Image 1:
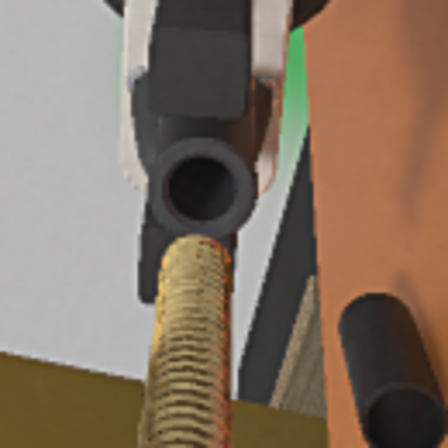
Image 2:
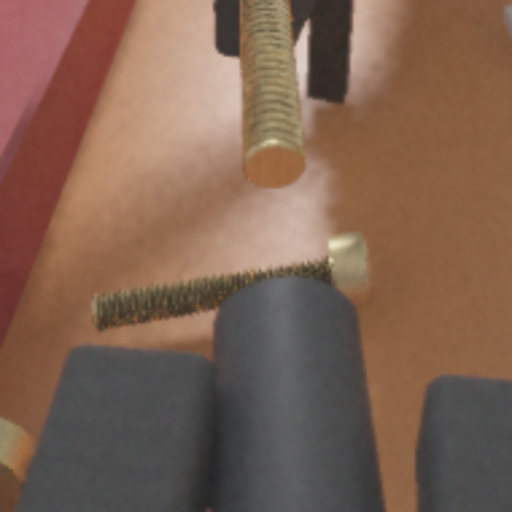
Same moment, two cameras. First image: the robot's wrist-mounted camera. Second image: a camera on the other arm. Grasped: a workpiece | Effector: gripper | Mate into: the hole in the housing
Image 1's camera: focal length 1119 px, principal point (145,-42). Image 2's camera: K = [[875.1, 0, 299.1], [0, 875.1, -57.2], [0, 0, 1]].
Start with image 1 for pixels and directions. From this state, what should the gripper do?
It's lined up and straight, so guide it straight in.
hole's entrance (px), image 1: (202,191)
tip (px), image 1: (196,266)
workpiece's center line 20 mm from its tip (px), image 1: (187,409)
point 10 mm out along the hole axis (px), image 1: (199,237)
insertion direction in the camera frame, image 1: [0.08, -0.20, 0.98]
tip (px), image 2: (274,167)
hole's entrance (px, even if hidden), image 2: (285,321)
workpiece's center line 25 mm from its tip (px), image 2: (265,10)
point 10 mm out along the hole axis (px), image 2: (279,218)
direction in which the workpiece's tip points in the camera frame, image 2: [0.07, 0.50, -0.86]
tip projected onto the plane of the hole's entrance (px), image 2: (283,321)
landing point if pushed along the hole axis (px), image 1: (202,190)
